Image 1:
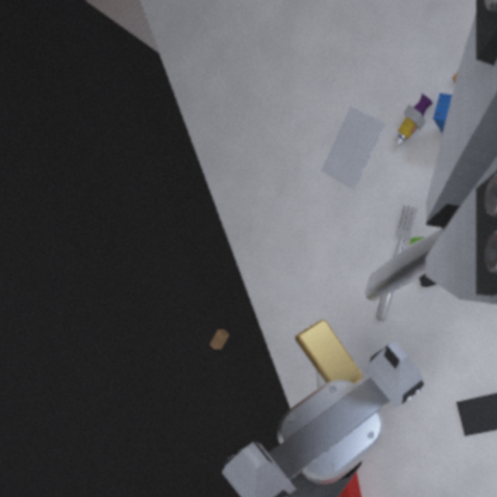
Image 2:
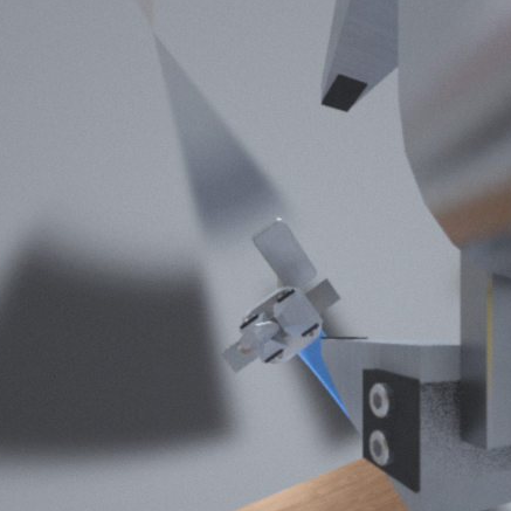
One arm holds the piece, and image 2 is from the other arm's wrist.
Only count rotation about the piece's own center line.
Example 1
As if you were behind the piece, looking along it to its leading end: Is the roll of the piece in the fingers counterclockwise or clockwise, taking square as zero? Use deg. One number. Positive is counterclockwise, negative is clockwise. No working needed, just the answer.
-17.1
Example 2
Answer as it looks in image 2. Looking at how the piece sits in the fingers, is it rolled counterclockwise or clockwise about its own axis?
counterclockwise
